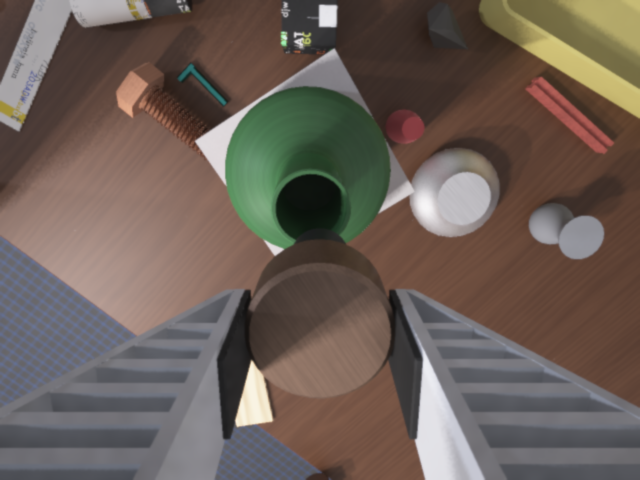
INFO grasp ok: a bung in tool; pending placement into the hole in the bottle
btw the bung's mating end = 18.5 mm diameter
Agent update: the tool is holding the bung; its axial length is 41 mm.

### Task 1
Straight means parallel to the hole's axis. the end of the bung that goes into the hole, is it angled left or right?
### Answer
right

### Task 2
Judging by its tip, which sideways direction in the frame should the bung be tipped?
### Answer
Left

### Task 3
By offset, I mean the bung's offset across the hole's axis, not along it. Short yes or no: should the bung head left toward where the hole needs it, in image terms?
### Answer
Yes

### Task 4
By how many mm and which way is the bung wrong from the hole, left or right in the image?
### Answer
1.1 mm right

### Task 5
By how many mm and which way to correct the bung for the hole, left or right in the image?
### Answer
1.1 mm left

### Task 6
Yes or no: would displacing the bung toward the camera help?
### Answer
Yes
